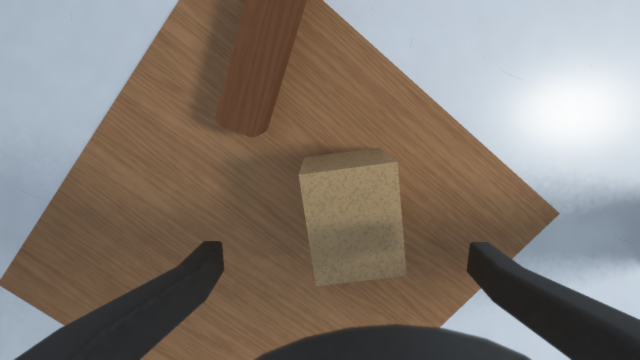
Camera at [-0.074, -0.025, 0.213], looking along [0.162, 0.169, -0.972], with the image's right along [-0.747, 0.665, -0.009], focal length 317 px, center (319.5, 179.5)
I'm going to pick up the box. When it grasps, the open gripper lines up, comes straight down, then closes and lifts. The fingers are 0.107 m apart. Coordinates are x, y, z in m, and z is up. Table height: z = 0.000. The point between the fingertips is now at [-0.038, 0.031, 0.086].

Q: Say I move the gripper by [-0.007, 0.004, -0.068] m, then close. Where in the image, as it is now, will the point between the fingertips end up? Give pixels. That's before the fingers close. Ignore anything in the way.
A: [350, 204]

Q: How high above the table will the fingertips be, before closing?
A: 0.018 m

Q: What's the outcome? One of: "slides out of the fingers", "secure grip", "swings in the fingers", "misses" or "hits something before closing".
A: secure grip
